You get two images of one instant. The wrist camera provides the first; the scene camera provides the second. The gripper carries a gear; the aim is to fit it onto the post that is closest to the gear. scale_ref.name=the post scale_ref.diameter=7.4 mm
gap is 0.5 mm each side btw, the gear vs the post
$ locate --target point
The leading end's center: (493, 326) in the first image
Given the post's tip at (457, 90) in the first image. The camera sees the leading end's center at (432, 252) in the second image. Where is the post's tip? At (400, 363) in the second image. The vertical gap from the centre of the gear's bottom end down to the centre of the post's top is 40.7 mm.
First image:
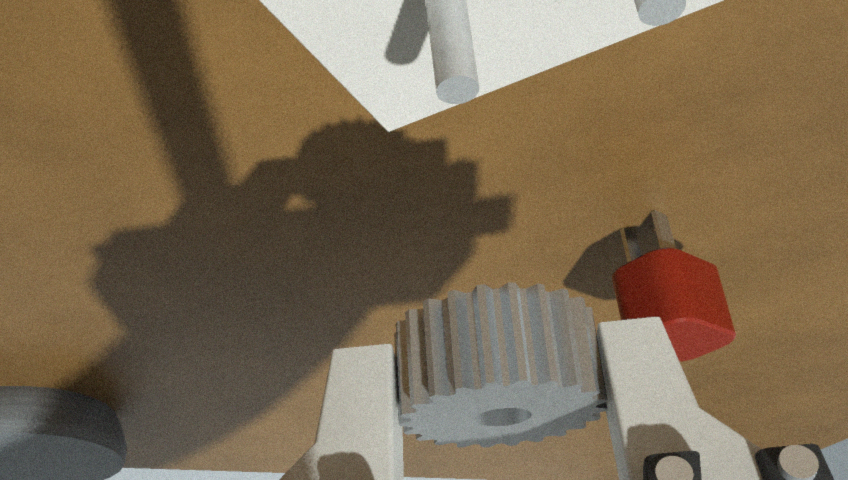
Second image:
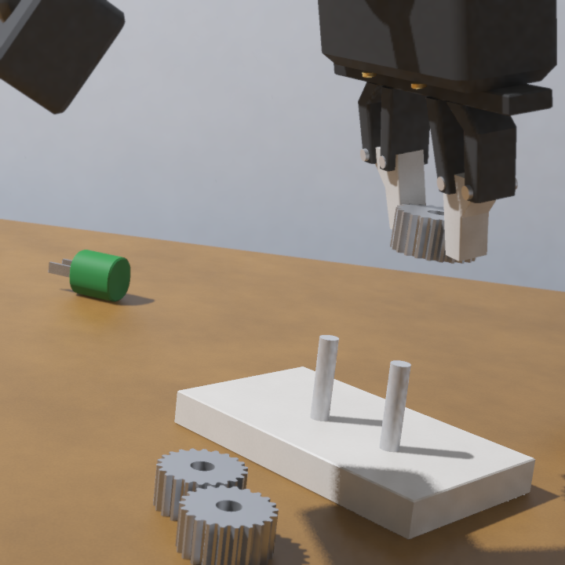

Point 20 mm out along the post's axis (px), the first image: (471, 189)
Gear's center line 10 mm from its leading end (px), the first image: (499, 389)
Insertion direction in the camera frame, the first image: [-0.09, -0.86, 0.50]
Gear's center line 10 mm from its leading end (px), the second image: (437, 225)
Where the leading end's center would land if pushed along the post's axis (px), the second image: (417, 362)
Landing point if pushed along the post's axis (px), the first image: (464, 115)
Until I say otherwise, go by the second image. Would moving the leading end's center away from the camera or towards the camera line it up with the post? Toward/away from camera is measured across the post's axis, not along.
Towards
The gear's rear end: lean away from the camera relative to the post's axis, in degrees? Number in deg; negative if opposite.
-1
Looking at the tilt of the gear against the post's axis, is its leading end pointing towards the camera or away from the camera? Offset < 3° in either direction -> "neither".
neither
